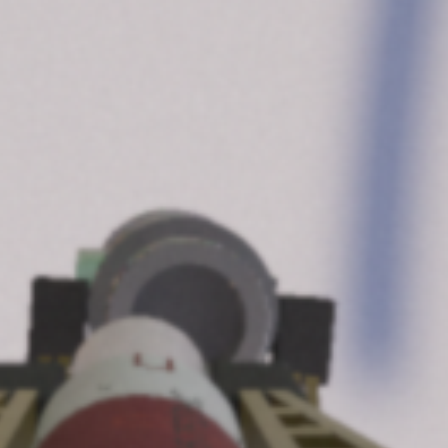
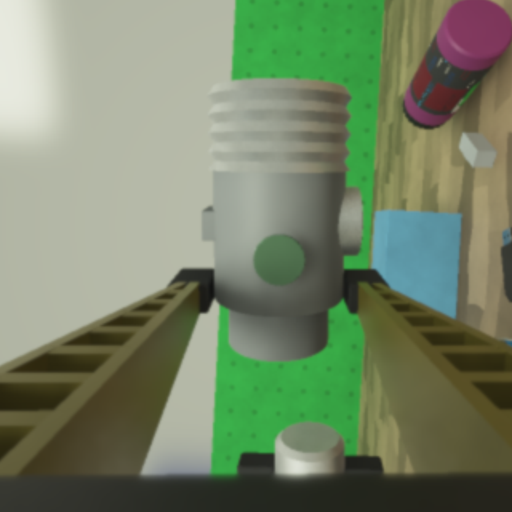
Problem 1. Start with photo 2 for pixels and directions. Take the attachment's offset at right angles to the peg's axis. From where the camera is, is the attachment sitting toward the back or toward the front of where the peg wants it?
back
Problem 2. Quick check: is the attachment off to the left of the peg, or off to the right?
It's off to the left.
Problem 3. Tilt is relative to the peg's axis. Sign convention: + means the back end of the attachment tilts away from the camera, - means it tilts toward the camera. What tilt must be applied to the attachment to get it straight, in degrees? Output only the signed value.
+5
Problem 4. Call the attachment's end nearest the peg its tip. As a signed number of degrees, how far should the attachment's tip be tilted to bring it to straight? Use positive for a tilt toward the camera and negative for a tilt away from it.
+5°
